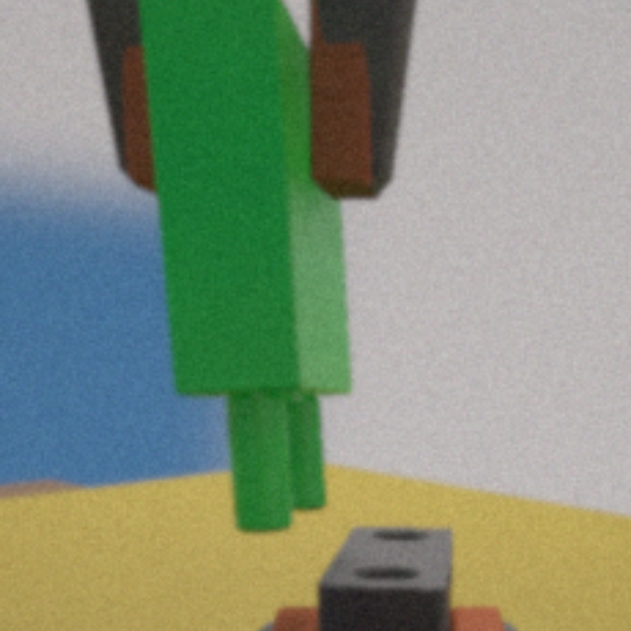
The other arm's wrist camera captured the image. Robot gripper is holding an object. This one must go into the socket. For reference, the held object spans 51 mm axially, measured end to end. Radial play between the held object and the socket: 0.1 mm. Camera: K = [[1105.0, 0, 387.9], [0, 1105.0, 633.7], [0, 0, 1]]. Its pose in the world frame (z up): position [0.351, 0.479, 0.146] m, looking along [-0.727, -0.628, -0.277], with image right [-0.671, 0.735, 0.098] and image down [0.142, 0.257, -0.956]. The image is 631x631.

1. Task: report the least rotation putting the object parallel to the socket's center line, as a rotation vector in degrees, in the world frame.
[-5, 0, 0]
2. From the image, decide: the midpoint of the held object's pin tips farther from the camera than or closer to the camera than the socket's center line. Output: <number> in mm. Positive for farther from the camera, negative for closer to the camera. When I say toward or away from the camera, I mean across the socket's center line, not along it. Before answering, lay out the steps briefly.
Leading end at (285, 519), socket at (393, 552)
Gap along the axis ≈ 4.4 mm
Pushed straight in, it lands at (286, 557)
Its miss has a component of 4.2 px closer to the camera
Scale that way ≈ 1.58 px/mm
Offset = 4.2 / 1.58 = 2.7 mm
=> -2.7
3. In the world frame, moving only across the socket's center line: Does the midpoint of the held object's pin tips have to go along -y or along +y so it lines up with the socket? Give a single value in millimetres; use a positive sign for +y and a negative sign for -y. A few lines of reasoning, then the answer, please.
Move right ≈ 12.8 mm, along [-0.70, 0.71, 0.09]
Move farther from the camera ≈ 2.7 mm, along [-0.71, -0.70, -0.03]
y: 12.8 × 0.71 + 2.7 × -0.7 = 7.2 mm
=> 7.2
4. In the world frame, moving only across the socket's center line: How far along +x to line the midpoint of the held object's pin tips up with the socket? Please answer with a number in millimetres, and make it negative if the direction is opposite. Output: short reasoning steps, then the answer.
Move right ≈ 12.8 mm, along [-0.70, 0.71, 0.09]
Move farther from the camera ≈ 2.7 mm, along [-0.71, -0.70, -0.03]
x: 12.8 × -0.7 + 2.7 × -0.71 = -10.9 mm
=> -10.9
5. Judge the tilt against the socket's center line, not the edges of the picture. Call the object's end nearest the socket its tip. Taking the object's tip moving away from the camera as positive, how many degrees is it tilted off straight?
-4°
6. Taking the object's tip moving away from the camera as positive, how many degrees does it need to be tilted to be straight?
4°
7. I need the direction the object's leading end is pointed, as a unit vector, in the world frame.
[-0.04, 0.17, -0.98]
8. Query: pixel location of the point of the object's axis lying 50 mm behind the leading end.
(252, 57)
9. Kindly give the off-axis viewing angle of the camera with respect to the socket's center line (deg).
79 degrees
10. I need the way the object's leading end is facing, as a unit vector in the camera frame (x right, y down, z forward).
[0.05, 0.98, 0.20]
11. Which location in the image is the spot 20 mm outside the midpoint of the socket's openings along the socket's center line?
(395, 383)
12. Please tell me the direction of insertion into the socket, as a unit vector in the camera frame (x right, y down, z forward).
[-0.01, 0.97, 0.26]
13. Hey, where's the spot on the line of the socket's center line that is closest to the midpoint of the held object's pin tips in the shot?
(394, 516)
